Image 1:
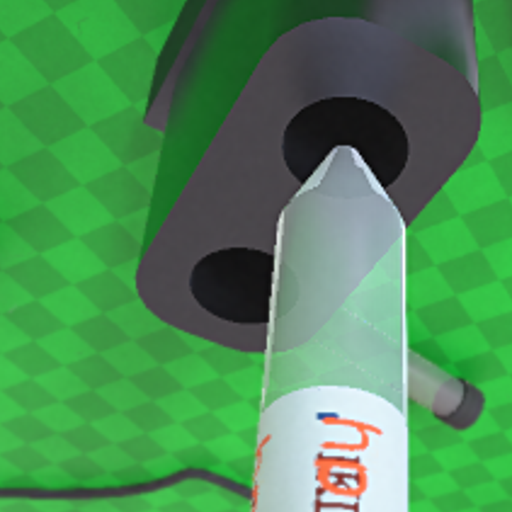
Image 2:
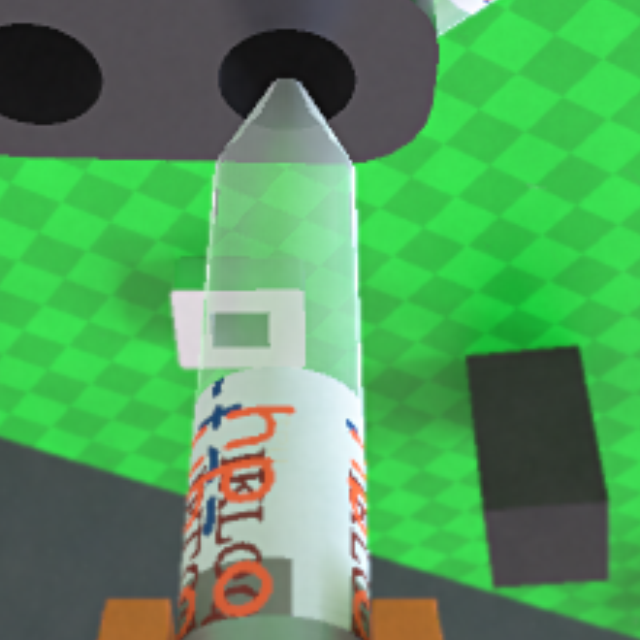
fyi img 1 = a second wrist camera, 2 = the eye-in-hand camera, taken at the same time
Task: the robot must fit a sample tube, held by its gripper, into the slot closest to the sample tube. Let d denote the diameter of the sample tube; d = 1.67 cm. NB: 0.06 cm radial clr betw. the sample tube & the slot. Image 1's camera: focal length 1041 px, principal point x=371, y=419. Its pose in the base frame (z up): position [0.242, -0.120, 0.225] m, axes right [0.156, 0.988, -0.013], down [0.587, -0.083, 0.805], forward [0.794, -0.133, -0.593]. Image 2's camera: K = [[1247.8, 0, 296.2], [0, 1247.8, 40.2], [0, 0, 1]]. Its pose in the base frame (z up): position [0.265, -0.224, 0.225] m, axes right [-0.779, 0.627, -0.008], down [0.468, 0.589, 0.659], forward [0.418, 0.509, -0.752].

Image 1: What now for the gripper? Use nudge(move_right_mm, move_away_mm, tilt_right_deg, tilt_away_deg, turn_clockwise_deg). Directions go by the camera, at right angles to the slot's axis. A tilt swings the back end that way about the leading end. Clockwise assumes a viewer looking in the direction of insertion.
nudge(0.1, 0.0, 0, 0, 0)
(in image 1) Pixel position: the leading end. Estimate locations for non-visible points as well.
x=344, y=157
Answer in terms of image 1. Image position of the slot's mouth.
x=345, y=150
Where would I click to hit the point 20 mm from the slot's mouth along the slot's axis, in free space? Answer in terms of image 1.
x=341, y=250
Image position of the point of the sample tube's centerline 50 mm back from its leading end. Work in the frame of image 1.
x=332, y=452
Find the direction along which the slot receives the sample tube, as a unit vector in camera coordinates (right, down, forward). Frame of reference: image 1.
[0.01, -0.81, 0.59]
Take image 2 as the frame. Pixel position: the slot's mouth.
x=286, y=81
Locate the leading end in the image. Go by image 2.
x=286, y=89
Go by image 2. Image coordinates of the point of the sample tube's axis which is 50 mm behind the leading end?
x=278, y=441
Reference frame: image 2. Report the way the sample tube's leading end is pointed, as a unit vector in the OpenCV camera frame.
[0.01, -0.66, 0.75]
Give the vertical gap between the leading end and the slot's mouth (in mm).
1.6 mm
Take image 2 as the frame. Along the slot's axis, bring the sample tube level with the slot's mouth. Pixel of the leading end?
x=286, y=80
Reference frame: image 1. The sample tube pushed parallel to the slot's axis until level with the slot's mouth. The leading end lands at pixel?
x=344, y=149
